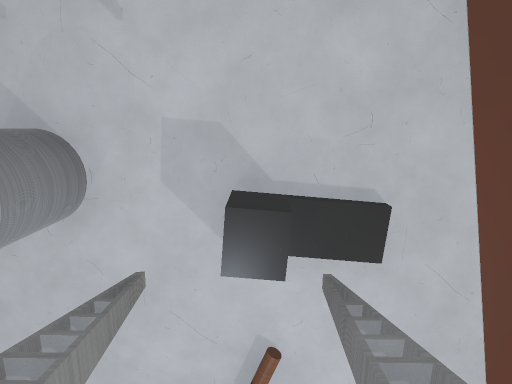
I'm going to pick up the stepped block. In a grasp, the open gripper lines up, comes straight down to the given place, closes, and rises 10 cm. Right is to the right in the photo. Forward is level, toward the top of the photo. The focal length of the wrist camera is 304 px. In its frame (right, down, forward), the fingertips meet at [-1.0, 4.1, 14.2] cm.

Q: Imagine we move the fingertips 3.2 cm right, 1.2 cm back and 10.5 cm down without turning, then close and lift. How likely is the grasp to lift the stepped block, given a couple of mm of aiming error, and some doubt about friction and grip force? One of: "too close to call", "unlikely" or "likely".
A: unlikely

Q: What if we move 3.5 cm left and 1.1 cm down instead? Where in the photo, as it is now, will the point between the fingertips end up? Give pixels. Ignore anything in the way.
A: [165, 269]

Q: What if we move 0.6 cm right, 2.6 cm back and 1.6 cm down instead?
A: [248, 310]

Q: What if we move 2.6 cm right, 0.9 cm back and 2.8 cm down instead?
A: [283, 271]

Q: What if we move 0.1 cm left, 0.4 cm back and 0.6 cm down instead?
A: [233, 282]

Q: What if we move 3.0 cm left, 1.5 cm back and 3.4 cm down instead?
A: [187, 274]

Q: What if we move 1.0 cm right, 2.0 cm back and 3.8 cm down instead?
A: [254, 279]

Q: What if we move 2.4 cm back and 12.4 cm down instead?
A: [244, 236]

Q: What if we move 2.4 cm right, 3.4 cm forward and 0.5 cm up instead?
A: [288, 213]
